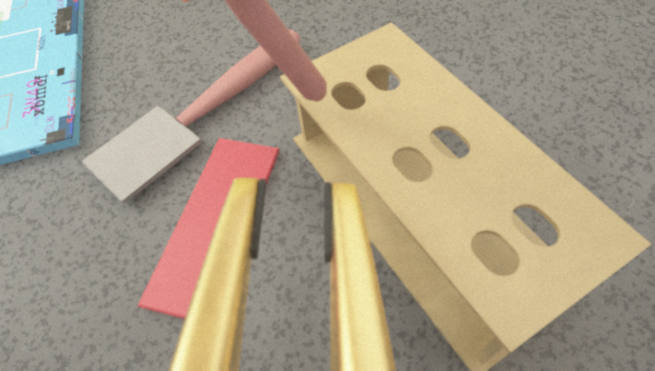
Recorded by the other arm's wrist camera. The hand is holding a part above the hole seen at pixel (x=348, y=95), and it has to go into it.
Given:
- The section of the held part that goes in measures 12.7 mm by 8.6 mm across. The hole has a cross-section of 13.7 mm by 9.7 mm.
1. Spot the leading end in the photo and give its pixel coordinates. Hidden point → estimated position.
(317, 93)
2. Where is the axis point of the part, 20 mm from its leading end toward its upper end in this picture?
(284, 50)
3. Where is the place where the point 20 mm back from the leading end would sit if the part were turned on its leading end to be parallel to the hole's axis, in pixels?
(311, 42)
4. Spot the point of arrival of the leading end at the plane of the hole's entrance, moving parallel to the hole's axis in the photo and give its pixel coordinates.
(319, 108)
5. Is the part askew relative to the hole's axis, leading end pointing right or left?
Right
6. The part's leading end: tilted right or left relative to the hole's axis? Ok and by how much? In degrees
24° right
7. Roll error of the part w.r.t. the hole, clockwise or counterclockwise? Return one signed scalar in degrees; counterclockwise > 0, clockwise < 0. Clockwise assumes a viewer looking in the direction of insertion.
-3
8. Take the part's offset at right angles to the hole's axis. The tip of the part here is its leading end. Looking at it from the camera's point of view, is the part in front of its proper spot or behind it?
front
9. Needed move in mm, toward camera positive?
-4.9 mm
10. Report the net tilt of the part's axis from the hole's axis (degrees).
24
